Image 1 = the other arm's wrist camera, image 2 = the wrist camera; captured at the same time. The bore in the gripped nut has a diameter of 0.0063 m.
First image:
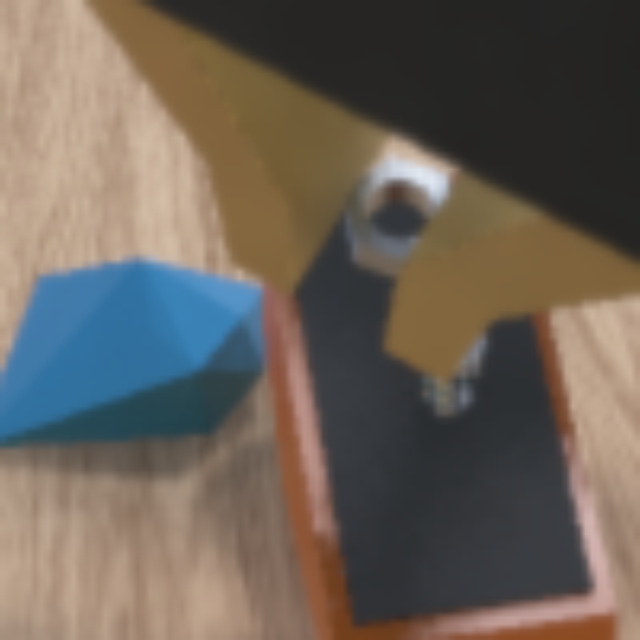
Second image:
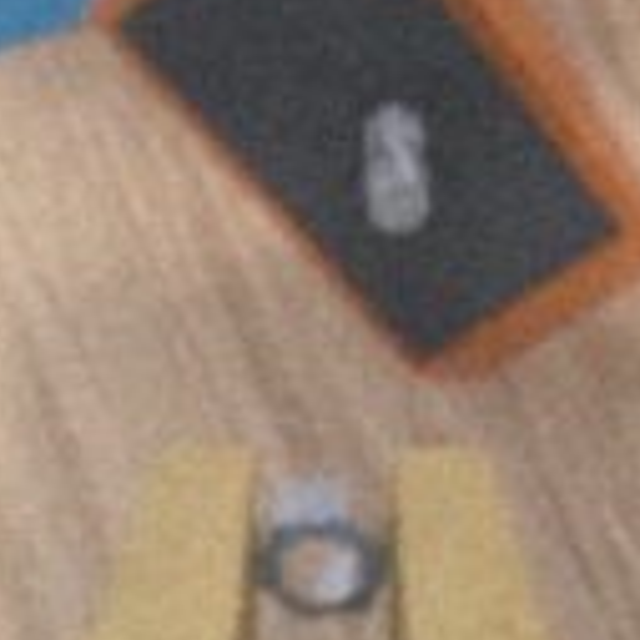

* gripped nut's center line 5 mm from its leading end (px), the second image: [321, 570]
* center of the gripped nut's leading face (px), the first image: [398, 230]
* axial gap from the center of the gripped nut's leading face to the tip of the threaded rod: 40 mm
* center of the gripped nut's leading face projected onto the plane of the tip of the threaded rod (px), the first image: [377, 369]
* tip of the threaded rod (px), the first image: [459, 342]
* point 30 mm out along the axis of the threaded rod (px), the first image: [486, 240]
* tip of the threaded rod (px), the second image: [398, 205]

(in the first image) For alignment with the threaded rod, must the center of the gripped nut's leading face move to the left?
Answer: no
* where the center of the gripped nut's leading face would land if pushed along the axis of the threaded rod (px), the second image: [332, 272]
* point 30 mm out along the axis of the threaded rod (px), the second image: [408, 372]
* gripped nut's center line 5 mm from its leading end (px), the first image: [401, 209]

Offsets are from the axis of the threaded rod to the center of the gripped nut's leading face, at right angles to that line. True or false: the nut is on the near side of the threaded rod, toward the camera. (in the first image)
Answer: True
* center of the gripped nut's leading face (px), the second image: [323, 525]
